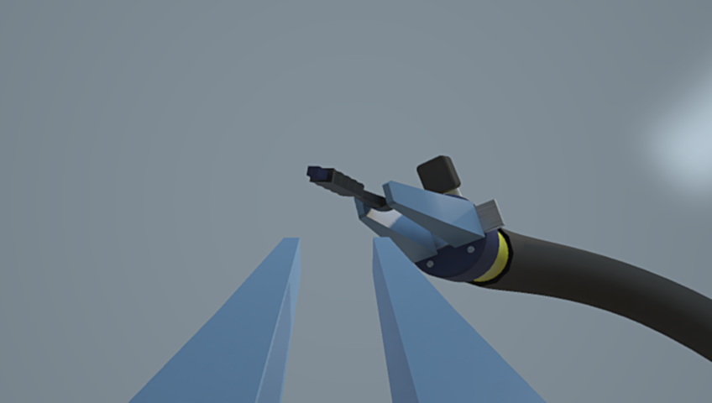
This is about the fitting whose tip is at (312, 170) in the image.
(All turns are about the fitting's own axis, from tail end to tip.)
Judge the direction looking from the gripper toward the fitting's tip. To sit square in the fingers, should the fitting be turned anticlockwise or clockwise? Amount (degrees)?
25° clockwise
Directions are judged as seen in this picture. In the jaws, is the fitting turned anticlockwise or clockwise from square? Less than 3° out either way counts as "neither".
Clockwise
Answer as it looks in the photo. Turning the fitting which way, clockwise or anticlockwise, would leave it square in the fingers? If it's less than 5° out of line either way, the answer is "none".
Anticlockwise
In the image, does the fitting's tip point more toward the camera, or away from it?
Toward
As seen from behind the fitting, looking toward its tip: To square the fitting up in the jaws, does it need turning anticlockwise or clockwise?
Clockwise
